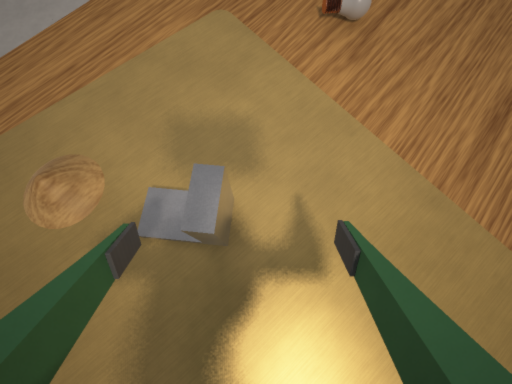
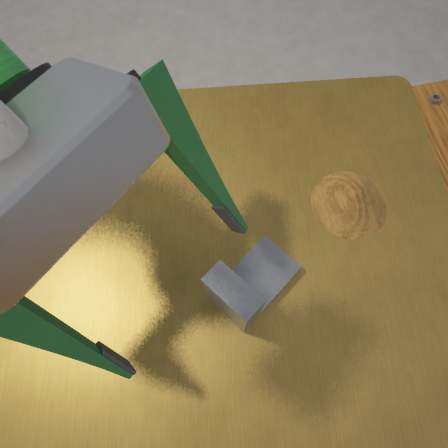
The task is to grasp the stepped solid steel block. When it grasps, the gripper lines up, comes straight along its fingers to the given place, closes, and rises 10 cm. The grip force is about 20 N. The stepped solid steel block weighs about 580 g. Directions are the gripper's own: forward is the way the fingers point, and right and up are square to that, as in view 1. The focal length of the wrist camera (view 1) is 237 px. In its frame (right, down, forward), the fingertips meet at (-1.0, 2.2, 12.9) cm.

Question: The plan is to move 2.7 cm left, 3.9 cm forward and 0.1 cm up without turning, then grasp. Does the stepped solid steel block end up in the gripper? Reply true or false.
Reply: true

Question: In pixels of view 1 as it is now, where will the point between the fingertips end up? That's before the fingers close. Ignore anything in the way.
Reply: (202, 197)

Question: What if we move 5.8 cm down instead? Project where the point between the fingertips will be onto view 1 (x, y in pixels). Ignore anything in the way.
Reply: (241, 304)

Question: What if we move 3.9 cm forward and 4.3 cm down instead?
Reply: (242, 247)

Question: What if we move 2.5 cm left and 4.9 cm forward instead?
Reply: (207, 192)
